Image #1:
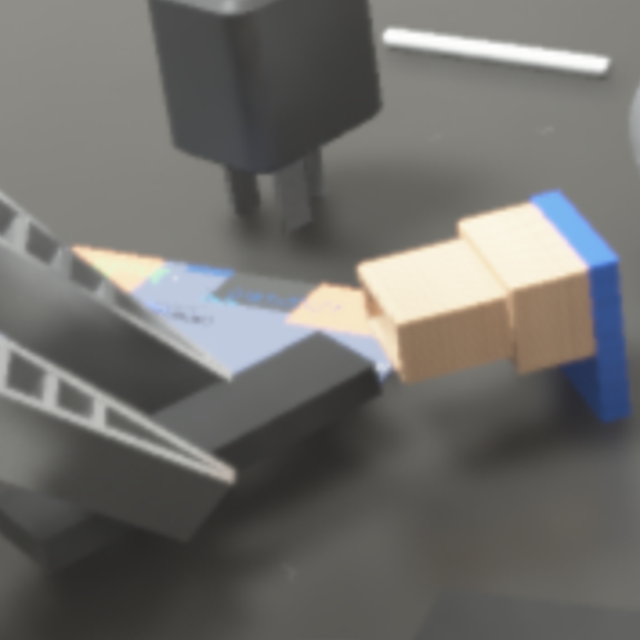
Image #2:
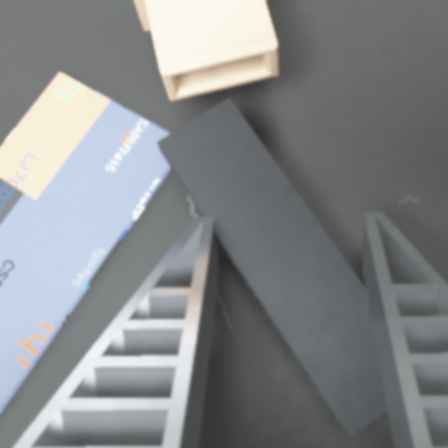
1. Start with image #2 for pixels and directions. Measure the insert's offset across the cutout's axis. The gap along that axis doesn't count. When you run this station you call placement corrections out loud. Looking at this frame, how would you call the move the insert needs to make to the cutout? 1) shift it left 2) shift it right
2

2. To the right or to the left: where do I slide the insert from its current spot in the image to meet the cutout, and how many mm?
To the right, 6.7 mm

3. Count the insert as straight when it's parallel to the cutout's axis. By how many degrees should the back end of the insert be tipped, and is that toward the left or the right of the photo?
20°, toward the left.

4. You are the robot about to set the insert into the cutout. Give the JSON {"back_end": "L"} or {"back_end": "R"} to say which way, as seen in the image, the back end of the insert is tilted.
{"back_end": "R"}

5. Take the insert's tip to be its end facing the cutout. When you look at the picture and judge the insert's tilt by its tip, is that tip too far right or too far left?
The tip is too far left.

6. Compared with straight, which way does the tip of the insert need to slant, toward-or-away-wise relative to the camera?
Away from the camera

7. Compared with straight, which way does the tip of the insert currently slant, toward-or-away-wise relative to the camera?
Toward the camera

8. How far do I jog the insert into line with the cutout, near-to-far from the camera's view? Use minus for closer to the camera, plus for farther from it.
-8.7 mm

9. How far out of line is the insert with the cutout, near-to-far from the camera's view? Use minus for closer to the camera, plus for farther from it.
+8.7 mm

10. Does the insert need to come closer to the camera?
Yes.
